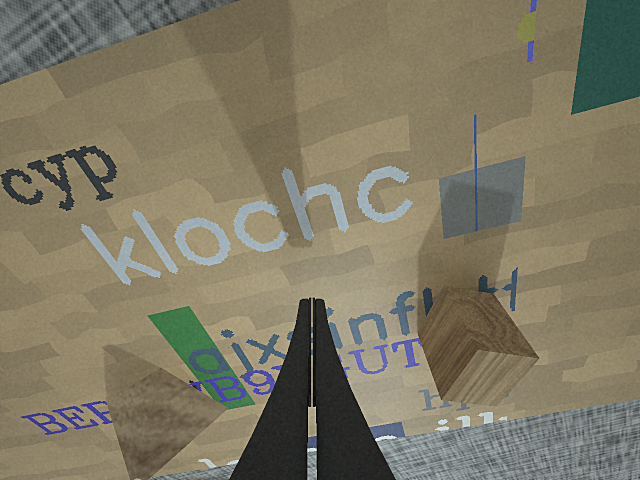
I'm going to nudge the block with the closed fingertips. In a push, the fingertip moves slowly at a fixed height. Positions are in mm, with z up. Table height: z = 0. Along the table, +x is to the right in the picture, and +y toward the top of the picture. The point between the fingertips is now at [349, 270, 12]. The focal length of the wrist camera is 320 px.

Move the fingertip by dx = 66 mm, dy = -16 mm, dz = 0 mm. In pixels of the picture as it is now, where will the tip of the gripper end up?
[486, 331]

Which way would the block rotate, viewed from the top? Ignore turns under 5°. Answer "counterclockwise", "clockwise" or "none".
clockwise
